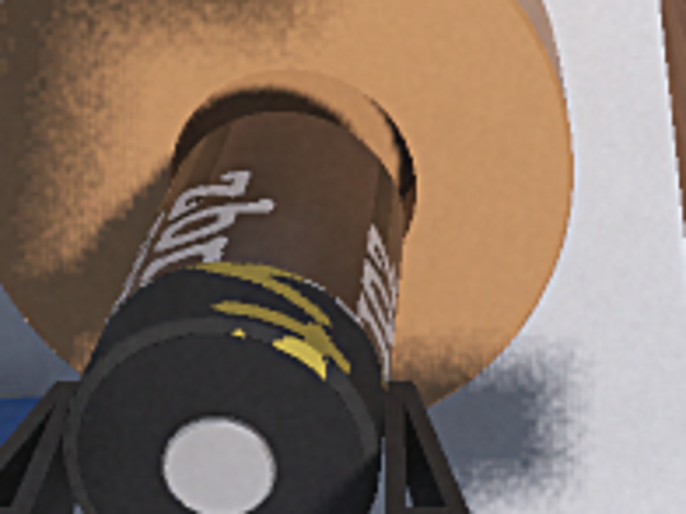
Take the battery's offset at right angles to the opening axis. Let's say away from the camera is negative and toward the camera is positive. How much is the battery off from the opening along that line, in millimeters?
-0.9 mm
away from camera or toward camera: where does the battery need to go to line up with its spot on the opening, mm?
toward camera, 0.9 mm
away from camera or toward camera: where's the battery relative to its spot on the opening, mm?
away from camera, 0.9 mm
